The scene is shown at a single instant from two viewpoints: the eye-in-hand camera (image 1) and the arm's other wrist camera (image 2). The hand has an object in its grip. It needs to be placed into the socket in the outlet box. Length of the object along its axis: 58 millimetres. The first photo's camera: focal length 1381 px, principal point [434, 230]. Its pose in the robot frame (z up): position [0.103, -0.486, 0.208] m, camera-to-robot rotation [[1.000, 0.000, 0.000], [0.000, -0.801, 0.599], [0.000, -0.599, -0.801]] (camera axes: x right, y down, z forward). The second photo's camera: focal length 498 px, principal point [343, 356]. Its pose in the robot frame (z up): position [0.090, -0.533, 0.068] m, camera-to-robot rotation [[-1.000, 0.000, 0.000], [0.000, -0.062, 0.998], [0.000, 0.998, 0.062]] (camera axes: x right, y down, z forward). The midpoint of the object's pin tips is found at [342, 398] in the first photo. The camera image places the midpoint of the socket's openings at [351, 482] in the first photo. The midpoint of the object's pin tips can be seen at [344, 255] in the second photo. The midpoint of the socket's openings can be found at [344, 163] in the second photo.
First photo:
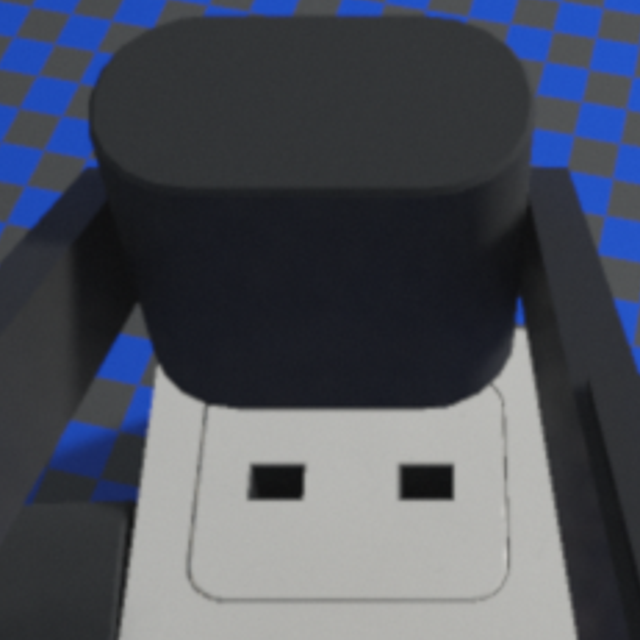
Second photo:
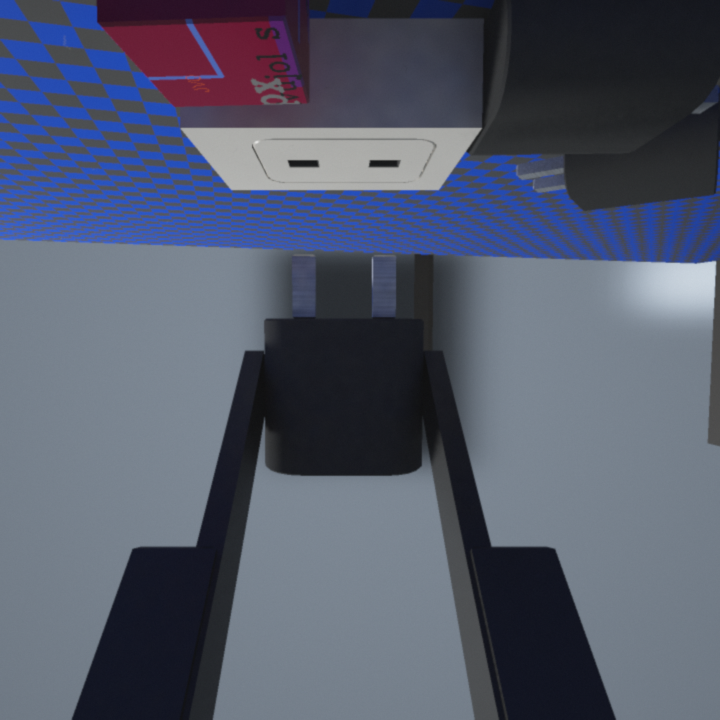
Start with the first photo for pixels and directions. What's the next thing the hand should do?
It's lined up and straight, so push it straight in.

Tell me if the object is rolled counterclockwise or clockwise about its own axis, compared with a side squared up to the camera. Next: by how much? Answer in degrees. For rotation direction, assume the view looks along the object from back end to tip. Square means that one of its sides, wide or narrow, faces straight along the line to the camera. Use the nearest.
clockwise, 7°

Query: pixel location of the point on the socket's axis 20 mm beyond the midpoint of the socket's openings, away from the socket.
[344, 414]

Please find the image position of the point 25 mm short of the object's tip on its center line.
[331, 290]

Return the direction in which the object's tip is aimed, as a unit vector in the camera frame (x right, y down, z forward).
[0.00, 0.60, 0.80]

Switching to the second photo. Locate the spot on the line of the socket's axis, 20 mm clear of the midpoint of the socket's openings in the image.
[344, 238]

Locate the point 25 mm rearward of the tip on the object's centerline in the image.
[343, 346]

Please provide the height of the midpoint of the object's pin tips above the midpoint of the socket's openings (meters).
0.025 m

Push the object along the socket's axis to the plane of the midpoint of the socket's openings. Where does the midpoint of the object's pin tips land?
[344, 163]

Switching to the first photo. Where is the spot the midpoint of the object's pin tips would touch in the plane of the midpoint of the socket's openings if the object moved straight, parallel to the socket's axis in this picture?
[351, 483]

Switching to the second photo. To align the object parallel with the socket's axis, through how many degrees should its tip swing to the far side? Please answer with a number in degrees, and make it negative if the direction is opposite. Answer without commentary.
0

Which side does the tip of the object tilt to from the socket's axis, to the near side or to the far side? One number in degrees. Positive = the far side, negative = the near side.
0
